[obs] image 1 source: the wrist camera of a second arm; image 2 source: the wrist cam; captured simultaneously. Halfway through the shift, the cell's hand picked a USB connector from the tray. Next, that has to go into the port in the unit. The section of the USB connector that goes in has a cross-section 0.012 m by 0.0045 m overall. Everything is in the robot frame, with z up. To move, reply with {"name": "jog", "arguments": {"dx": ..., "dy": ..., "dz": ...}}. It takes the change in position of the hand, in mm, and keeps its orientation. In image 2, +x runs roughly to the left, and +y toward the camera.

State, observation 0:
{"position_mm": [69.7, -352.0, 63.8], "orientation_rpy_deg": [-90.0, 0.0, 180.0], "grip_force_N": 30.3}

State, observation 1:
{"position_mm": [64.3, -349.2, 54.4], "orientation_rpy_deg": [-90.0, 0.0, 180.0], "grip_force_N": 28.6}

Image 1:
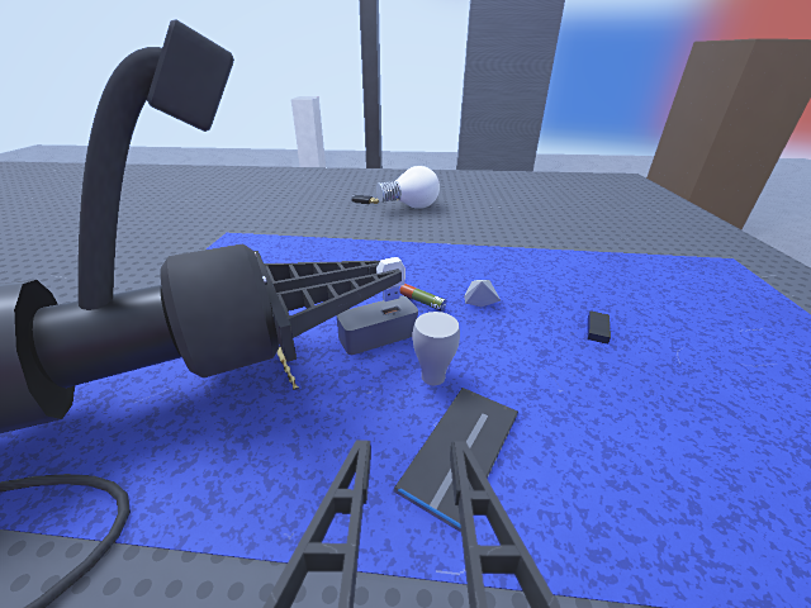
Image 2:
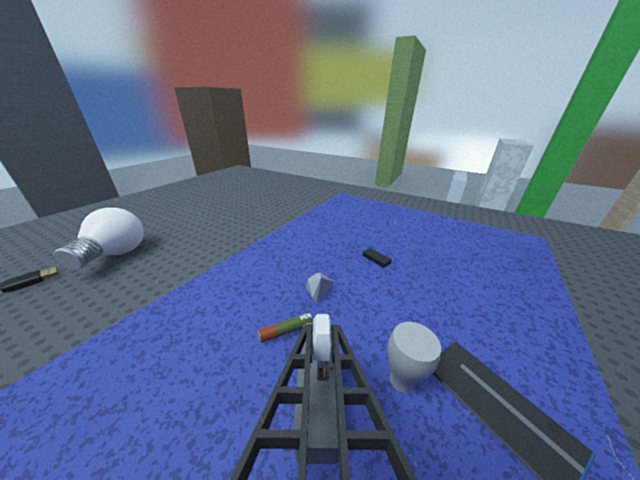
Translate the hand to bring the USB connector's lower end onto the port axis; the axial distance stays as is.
{"name": "jog", "arguments": {"dx": -1.3, "dy": 1.0, "dz": 0.0}}
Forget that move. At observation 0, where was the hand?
[69.7, -352.0, 63.8]
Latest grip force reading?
28.6 N
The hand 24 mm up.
{"name": "jog", "arguments": {"dx": 0.0, "dy": 0.0, "dz": 24.0}}
